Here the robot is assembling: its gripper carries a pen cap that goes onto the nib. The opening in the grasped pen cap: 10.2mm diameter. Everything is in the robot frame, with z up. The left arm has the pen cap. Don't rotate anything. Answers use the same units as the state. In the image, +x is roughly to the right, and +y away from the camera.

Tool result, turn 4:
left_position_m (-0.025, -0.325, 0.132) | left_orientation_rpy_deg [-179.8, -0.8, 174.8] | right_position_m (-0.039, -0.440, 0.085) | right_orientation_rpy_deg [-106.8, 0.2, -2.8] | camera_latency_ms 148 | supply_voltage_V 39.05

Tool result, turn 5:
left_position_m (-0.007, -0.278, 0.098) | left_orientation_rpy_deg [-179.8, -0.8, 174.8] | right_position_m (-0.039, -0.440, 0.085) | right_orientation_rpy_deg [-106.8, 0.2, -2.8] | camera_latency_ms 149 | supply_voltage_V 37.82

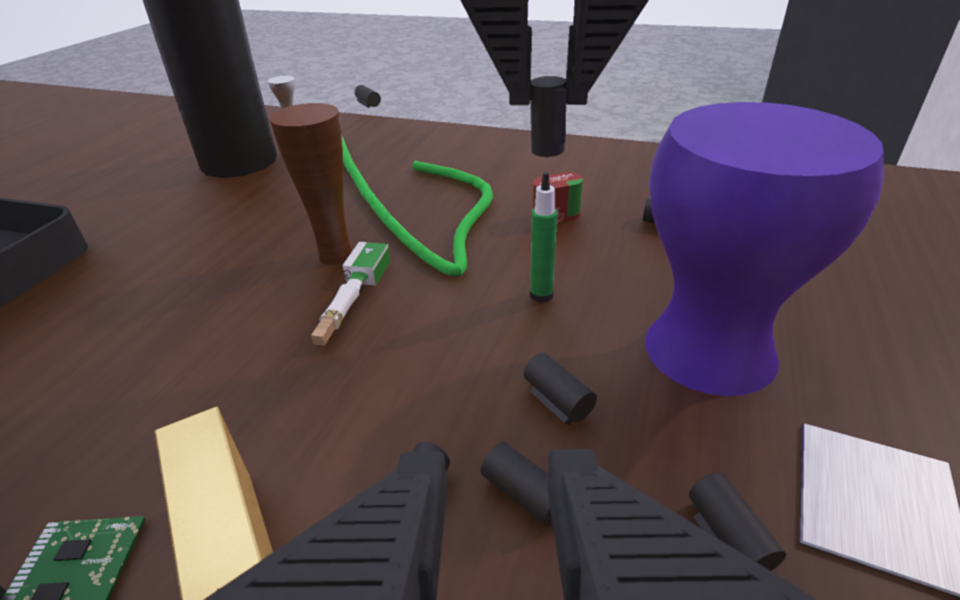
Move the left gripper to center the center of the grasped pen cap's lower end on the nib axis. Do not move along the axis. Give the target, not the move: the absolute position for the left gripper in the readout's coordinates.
(-0.007, -0.275, 0.098)
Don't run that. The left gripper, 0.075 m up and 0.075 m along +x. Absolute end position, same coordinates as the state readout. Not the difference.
(0.068, -0.278, 0.173)
